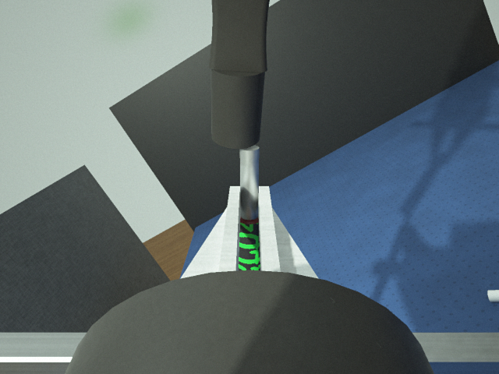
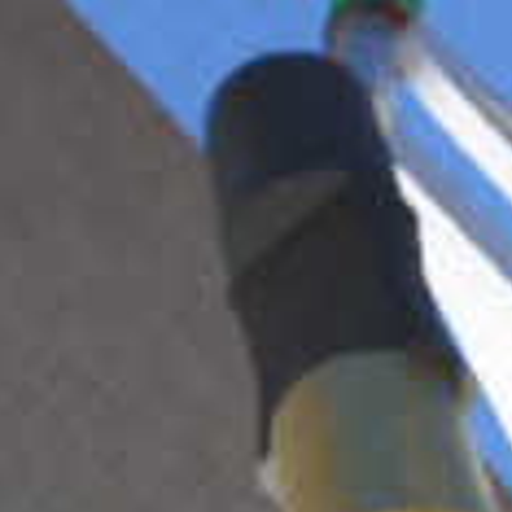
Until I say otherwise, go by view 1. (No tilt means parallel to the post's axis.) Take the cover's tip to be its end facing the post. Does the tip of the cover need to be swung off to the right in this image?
Yes.

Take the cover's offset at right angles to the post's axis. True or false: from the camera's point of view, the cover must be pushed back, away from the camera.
False

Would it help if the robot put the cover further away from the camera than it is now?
No

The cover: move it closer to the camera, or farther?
Closer

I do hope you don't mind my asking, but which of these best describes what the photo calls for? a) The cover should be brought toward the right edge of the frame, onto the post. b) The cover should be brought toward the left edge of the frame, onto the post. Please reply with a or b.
a

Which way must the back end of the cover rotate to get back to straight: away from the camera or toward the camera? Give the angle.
Away from the camera, 13°
